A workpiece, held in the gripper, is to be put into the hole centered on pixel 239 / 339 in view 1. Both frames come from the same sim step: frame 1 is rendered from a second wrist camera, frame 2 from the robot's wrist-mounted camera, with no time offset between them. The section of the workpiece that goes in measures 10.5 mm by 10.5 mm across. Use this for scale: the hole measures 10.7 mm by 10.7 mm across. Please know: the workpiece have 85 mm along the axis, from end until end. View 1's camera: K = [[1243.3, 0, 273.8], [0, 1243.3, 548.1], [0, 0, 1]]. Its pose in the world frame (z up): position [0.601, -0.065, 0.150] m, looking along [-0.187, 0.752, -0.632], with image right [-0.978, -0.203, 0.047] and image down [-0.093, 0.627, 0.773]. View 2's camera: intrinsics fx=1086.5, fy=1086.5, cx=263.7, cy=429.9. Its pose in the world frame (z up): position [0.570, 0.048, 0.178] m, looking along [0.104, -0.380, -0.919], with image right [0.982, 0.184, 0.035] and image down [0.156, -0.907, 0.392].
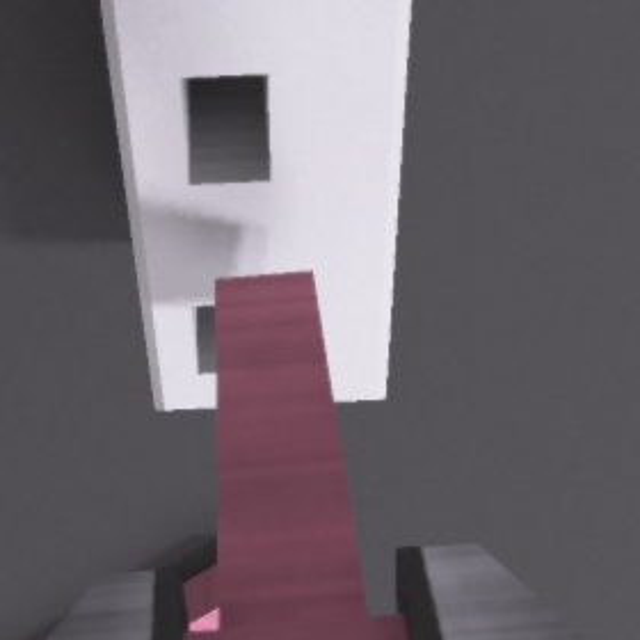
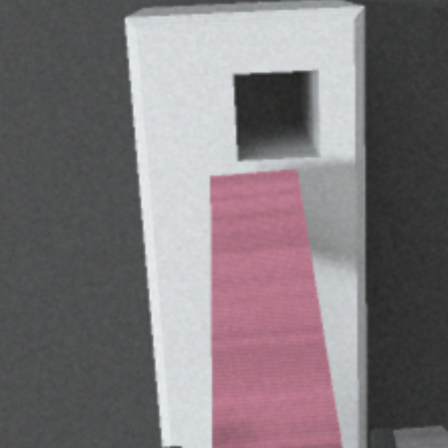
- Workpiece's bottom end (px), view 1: (267, 319)
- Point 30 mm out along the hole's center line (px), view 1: (247, 531)
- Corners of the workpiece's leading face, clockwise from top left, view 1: (214, 278), (313, 270), (318, 357), (224, 365)
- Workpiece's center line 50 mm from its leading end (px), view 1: (292, 614)
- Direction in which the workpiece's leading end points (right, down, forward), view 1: [-0.04, -0.60, 0.80]
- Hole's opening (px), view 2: (277, 116)
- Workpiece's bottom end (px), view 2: (257, 212)
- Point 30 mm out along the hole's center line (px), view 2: (291, 153)
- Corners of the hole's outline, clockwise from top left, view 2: (232, 73), (318, 69), (320, 157), (237, 161)
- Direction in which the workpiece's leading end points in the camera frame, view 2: [-0.04, -0.60, 0.80]
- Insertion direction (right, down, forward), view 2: [-0.04, -0.39, 0.92]
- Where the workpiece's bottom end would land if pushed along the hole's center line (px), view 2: (255, 198)
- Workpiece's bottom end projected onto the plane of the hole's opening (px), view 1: (264, 268)
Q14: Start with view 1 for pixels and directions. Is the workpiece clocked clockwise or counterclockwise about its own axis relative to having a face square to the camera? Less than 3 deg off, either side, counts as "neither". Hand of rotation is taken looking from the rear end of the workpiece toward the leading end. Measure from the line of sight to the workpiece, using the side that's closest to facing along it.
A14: neither
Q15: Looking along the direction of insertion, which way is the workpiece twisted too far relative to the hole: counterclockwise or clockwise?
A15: counterclockwise
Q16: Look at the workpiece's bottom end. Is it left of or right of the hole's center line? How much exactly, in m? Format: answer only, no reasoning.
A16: Right, 0.003 m
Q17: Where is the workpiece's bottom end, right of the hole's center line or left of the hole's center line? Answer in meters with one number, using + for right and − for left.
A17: 0.003
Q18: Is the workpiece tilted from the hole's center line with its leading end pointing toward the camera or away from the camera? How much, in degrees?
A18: Away, 14 deg
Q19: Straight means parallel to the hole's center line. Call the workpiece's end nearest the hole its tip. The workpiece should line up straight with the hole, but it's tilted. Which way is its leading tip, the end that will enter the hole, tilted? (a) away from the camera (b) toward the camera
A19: a
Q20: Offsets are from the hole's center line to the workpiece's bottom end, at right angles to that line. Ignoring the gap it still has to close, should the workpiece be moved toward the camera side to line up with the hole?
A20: No
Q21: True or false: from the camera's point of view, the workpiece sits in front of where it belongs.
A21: True
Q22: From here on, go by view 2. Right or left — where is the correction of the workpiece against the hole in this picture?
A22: Right
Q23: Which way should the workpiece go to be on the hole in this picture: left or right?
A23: right
